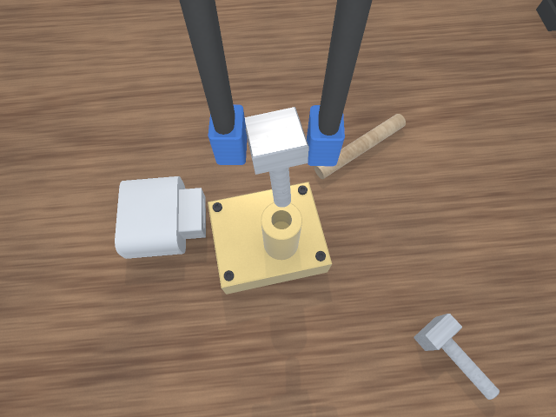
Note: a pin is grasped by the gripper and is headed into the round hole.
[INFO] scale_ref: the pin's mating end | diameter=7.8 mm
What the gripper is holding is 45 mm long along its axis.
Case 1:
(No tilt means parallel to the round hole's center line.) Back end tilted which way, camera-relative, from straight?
Away from the camera.
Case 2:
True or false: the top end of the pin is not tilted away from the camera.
False
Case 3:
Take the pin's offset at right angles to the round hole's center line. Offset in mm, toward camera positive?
-2.0 mm
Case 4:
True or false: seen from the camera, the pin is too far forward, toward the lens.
False
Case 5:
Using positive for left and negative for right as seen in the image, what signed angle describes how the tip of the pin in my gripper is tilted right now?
-4°
